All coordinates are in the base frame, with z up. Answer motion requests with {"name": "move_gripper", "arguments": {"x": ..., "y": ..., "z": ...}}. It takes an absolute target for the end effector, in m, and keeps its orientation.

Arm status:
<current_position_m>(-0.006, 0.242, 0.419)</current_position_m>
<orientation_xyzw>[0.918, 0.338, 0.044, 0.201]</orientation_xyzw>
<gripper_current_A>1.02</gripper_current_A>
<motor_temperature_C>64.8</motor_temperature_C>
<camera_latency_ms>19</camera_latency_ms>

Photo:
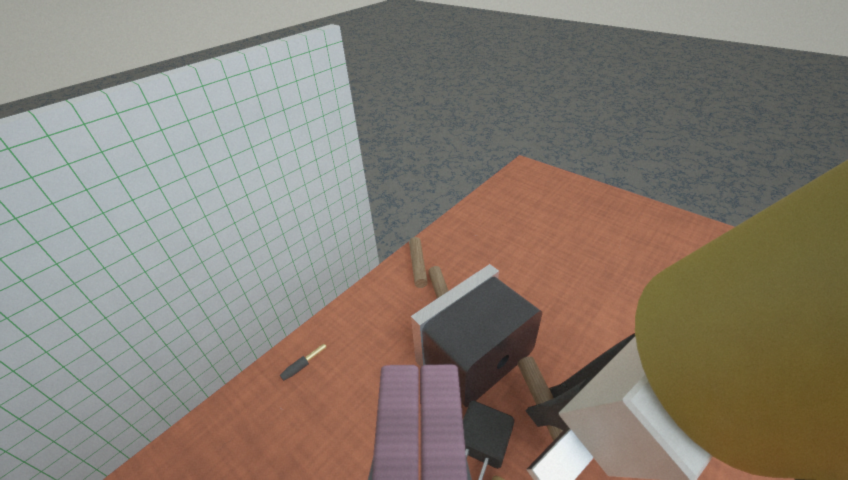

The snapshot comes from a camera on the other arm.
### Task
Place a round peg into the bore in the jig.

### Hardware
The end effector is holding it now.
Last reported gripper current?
1.02 A

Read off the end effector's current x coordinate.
-0.006
